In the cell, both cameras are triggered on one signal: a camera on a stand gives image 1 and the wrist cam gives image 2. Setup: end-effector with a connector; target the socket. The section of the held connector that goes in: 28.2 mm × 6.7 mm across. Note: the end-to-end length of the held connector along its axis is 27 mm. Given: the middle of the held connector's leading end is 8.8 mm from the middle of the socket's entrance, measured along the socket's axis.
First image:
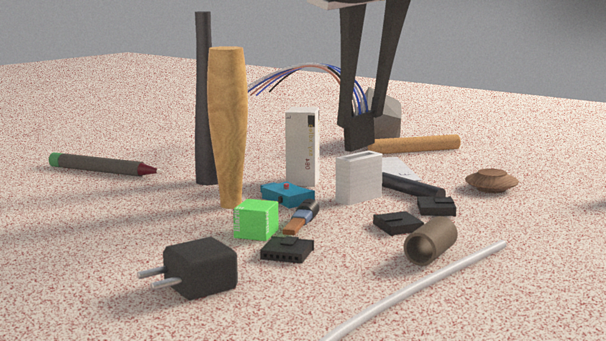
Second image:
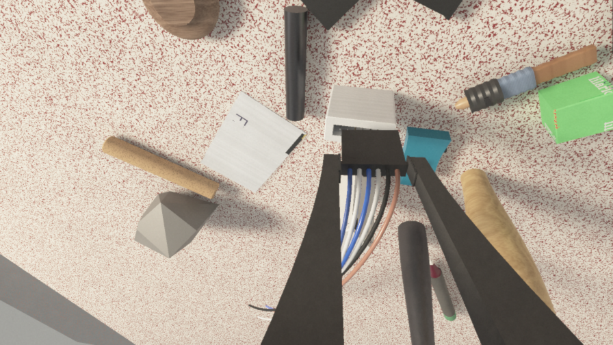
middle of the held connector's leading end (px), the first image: x=360, y=147
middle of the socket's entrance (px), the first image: x=359, y=155
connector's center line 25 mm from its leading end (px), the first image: x=358, y=116
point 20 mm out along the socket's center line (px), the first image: x=359, y=131
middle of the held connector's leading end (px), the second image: x=369, y=134
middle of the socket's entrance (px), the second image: x=358, y=132
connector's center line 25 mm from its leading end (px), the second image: x=373, y=167
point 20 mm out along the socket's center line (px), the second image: x=357, y=156
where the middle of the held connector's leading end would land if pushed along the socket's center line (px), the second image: x=369, y=125
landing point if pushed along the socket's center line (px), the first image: x=359, y=157
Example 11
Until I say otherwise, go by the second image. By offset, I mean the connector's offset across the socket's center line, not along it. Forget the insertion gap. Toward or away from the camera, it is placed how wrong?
Too much toward the camera
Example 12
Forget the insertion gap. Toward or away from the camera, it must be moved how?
Away from the camera
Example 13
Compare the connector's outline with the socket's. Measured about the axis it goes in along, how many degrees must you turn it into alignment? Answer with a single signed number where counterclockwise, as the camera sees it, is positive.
-4 degrees
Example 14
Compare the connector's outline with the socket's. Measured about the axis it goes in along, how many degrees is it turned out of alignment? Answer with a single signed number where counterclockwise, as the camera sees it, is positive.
+4 degrees
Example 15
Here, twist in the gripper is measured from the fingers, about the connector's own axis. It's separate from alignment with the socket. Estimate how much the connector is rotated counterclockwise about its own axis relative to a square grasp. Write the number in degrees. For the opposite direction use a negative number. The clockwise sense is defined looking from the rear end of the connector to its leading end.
2
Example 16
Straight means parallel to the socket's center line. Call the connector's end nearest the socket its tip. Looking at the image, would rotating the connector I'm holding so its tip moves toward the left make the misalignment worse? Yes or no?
Yes
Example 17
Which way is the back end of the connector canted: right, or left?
It's canted right.
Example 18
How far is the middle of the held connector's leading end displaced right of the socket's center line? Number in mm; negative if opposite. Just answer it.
5
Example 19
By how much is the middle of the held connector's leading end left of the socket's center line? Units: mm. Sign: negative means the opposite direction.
-5
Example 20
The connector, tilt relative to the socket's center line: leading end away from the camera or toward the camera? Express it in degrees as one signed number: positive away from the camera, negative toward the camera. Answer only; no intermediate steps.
-1
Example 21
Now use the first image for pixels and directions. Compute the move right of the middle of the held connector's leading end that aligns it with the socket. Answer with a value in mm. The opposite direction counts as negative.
-1
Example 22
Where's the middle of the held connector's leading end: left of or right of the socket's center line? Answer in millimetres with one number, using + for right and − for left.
1
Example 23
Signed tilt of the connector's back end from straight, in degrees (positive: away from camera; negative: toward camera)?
-3°
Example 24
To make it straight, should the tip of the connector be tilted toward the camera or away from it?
The tip should be tilted 3° toward the camera.
